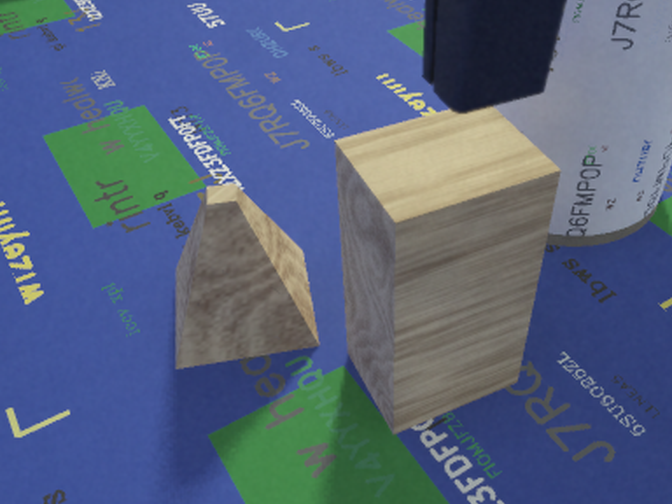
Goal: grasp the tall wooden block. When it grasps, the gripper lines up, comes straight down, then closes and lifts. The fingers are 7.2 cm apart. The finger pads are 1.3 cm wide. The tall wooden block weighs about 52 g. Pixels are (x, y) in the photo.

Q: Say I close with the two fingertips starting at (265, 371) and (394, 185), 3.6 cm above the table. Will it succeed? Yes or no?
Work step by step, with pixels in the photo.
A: Way in: clear.
The fingers overlap it by 3.8 cm from their tips.
They meet a corner or a slope.
That's too steep for friction to hold.
Answer: No
